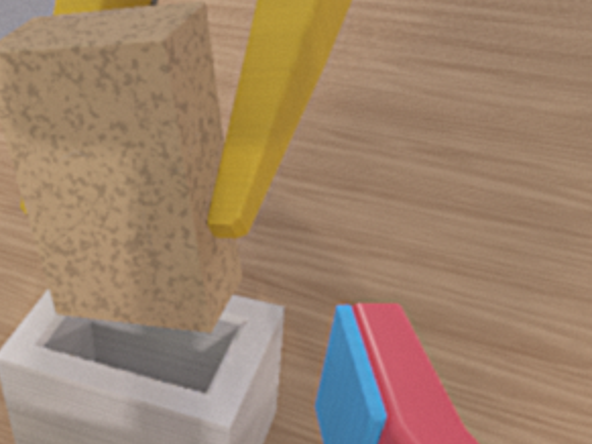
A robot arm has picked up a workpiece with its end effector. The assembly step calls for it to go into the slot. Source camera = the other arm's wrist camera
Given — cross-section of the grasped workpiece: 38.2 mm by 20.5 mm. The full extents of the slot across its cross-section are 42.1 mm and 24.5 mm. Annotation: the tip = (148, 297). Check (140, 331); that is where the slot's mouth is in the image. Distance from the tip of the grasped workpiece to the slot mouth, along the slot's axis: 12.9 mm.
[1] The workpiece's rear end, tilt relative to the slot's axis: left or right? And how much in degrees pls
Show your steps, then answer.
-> Tip at (148, 297)
50 mm back along its center line: (104, 89)
If it were straight, that would be at (135, 97)
The difference has a component of 31.0 px left
At about 5.19 px/mm, that's 31.0 / 5.19 = 6.0 mm
Its rear end leans asin(6.0 / 50) = 7° that way, so its tip points right
Answer: 7° left

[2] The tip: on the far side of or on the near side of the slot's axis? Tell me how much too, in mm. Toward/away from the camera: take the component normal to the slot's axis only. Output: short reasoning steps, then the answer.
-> Tip at (148, 297), slot at (140, 331)
Gap along the axis ≈ 12.9 mm
Pushed straight in, it lands at (150, 338)
Its miss has a component of 7.6 px to the near side
Scale that way ≈ 2.83 px/mm
Offset = 7.6 / 2.83 = 2.7 mm
Answer: 2.7 mm to the near side

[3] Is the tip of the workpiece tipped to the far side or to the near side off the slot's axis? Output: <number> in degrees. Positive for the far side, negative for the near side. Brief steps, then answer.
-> If it were straight, the workpiece would be seen about 50° from end-on
It's seen about 57° from end-on
Its rear end leans 57 - 50 = 7° to the far side, so its tip points to the near side
Answer: -7
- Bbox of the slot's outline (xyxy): [41, 282, 240, 389]
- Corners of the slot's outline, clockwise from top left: (86, 282), (240, 320), (205, 389), (41, 343)
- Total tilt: 10°
